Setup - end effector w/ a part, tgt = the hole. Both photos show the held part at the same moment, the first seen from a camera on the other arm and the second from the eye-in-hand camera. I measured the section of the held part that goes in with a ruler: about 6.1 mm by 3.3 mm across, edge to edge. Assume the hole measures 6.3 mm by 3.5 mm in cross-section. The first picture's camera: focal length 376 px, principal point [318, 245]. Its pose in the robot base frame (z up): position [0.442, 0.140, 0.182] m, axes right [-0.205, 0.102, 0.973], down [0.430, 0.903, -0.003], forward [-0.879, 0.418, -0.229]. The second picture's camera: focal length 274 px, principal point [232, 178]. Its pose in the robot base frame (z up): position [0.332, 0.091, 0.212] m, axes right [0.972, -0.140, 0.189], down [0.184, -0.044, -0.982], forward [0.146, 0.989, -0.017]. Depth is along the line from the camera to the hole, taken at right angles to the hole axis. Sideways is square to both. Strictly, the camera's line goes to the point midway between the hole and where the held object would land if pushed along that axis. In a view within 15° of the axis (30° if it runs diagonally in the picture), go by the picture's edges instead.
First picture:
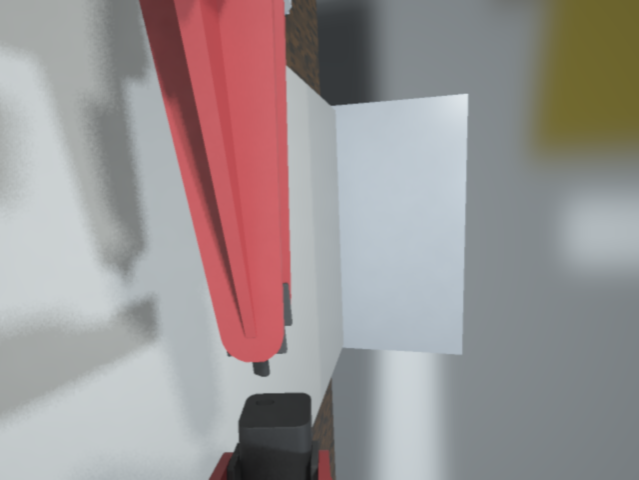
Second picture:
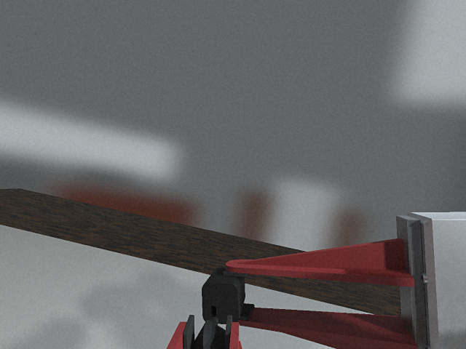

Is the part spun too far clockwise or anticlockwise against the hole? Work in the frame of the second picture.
clockwise

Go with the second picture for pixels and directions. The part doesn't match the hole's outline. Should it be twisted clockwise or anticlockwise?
anticlockwise

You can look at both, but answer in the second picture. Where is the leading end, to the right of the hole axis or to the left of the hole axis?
right

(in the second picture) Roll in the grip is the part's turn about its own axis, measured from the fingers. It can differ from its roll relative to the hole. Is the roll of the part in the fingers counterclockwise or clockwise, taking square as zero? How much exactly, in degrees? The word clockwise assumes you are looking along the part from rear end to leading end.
31° clockwise

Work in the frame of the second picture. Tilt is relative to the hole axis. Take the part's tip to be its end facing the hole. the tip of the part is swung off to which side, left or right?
left

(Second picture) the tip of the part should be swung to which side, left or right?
right

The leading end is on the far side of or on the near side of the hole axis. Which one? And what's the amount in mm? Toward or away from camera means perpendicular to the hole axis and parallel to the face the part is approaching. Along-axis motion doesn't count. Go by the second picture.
1.5 mm to the near side

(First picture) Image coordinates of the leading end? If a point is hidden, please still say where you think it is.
[261, 373]

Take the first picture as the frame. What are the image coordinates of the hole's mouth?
[264, 402]

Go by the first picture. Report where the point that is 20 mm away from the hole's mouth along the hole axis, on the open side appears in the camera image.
[262, 345]

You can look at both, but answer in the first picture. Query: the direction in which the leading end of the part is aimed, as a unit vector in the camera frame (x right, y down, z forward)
[0.08, 0.96, 0.25]

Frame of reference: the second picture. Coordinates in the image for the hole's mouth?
[213, 311]

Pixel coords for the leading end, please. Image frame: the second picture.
[213, 322]

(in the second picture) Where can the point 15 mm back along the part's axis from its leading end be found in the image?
[210, 340]

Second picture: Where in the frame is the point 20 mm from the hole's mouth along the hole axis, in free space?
[203, 330]

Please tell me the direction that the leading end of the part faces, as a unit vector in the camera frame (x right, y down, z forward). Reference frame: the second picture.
[0.04, -0.02, 1.00]

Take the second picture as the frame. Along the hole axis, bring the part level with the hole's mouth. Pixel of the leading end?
[218, 311]

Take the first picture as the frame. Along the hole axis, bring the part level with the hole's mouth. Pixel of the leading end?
[263, 407]
